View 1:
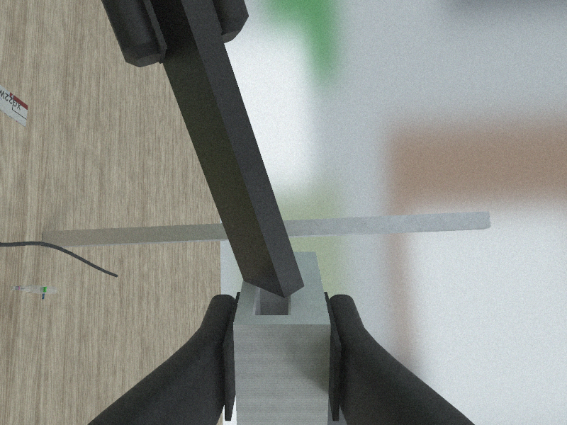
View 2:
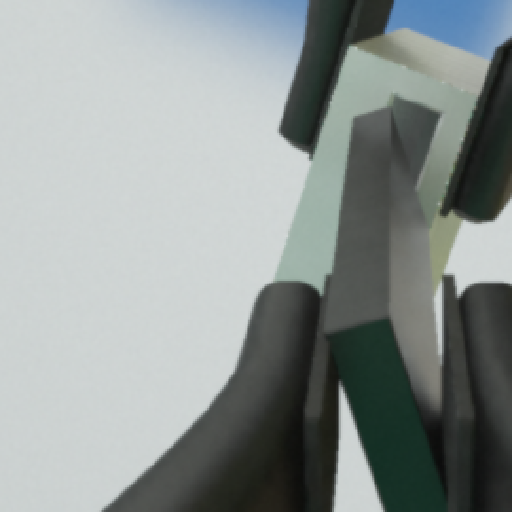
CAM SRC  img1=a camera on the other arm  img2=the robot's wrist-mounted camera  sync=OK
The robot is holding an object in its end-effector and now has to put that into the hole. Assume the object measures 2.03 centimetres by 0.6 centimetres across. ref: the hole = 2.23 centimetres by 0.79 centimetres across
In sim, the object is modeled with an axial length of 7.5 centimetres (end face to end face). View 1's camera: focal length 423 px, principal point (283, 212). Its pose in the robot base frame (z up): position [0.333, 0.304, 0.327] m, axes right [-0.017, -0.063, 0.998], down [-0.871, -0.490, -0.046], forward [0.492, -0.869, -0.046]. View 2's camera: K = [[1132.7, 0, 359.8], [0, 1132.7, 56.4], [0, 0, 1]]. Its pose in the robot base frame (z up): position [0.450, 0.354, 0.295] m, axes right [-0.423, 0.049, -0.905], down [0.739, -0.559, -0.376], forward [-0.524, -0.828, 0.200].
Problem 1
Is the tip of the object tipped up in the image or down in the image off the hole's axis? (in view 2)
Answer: up
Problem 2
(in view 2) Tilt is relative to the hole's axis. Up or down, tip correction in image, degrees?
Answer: Down 5°
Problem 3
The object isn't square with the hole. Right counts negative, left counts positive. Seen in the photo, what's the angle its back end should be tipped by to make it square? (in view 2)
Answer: 17°
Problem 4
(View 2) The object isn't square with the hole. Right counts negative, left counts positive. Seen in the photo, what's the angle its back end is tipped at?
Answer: -17°
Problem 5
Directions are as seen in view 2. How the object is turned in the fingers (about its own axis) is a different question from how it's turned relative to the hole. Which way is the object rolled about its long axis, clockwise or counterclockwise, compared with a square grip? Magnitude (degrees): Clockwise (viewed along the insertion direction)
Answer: 16° counterclockwise
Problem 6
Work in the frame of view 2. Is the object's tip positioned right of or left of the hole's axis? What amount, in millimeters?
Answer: 0.2 mm right
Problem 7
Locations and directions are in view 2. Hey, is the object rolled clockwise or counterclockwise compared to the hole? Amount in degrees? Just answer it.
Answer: 35° counterclockwise
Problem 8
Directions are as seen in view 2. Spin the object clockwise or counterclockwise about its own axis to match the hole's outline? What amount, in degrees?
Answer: 35° clockwise
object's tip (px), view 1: (272, 283)
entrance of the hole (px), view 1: (272, 292)
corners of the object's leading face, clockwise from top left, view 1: (244, 281), (261, 271), (304, 286), (285, 298)
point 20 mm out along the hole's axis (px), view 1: (272, 217)
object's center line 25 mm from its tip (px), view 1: (240, 193)
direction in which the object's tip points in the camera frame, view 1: [0.30, 0.92, 0.26]
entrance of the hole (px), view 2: (394, 170)
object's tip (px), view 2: (390, 172)
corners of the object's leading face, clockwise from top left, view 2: (352, 116), (390, 105), (428, 228), (391, 238)
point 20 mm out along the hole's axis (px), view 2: (352, 200)
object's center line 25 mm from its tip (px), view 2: (390, 230)
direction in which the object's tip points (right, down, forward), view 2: [0.03, -0.20, 0.98]
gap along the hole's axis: 2.5 mm
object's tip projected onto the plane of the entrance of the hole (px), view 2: (395, 169)
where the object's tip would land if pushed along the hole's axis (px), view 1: (272, 292)
